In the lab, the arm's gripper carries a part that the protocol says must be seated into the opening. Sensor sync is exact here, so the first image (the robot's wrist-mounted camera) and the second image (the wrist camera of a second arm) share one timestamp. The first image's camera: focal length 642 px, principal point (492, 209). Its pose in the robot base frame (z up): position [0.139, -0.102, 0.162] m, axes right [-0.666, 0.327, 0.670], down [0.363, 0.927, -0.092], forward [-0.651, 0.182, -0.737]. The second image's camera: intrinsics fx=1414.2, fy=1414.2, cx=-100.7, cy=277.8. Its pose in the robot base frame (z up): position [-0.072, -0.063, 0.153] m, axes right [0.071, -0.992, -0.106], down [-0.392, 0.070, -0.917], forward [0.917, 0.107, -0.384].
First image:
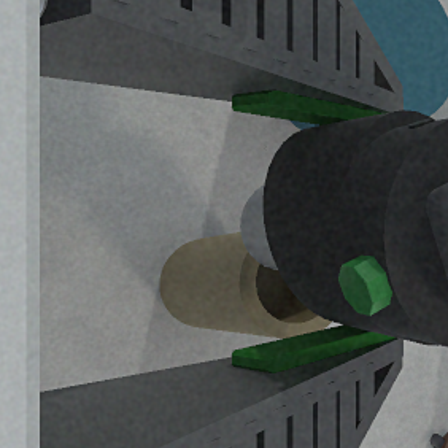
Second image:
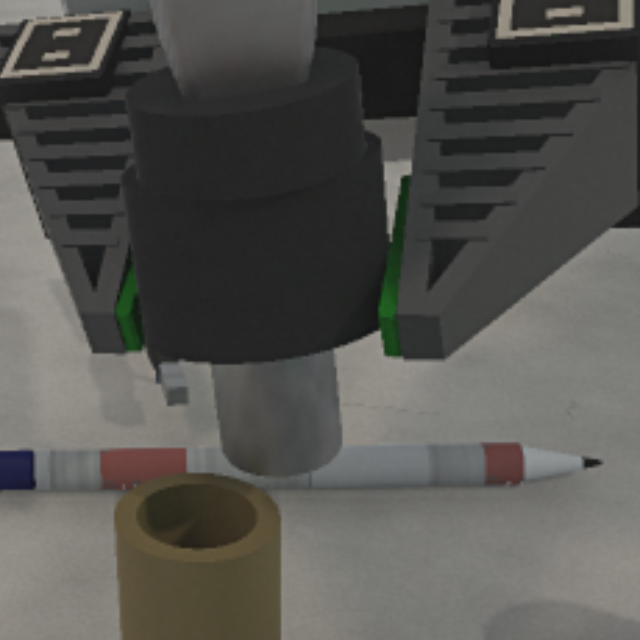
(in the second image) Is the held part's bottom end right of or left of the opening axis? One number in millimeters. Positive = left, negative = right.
-11.1
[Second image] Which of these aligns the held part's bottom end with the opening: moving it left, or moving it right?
left
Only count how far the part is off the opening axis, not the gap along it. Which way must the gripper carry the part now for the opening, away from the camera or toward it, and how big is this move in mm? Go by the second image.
Toward the camera, 3.7 mm.
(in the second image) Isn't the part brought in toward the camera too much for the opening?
No
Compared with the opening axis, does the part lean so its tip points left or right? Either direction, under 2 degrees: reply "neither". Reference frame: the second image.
right
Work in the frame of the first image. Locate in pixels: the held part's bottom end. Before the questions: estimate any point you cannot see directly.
(282, 224)
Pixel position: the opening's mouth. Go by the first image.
(297, 280)
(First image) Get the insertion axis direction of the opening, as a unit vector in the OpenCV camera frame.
[-0.67, 0.09, 0.74]
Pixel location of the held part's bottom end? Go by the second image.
(281, 447)
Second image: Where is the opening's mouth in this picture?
(196, 515)
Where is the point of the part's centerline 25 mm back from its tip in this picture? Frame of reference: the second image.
(261, 273)
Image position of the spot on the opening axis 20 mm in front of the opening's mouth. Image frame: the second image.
(192, 380)
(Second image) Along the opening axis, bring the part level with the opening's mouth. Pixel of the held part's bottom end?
(282, 502)
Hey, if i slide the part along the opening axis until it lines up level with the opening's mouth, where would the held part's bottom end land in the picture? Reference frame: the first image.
(263, 228)
